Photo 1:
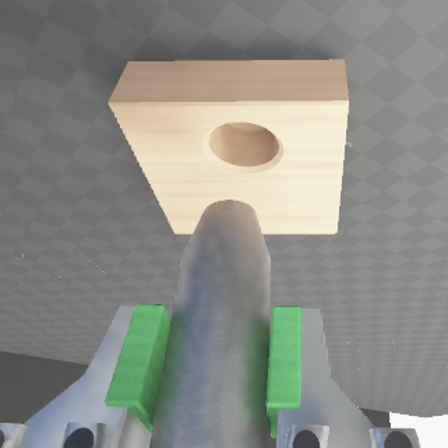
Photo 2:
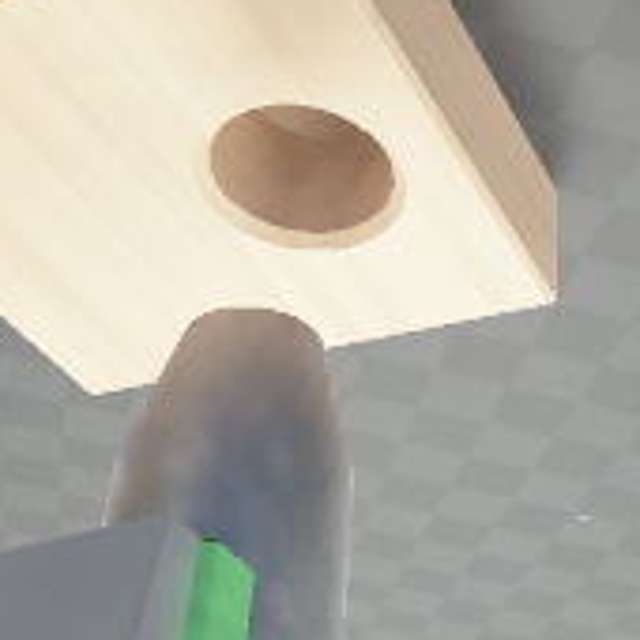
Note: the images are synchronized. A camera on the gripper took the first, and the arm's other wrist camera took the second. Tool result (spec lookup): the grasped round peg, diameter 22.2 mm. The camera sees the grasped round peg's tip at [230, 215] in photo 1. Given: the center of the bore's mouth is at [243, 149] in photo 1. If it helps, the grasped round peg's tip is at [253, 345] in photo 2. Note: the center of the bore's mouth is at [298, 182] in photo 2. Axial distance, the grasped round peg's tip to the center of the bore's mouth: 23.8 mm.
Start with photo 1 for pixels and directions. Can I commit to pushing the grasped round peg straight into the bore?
No. Swing the grasped round peg's back end 3° to the left and 4° further from the camera, pivoting on its tip. Move the grasped round peg 1.1 mm to the right. Then slide it straight in.
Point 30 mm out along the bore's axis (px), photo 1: [230, 236]
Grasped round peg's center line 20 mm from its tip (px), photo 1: [224, 286]
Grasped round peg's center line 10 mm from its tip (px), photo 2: [240, 436]
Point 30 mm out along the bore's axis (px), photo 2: [244, 405]
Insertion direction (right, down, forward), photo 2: [0.10, -0.67, 0.74]
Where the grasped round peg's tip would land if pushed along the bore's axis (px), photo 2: [295, 176]
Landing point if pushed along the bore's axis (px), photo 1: [240, 149]
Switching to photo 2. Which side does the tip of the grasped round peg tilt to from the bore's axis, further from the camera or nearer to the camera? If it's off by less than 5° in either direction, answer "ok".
ok
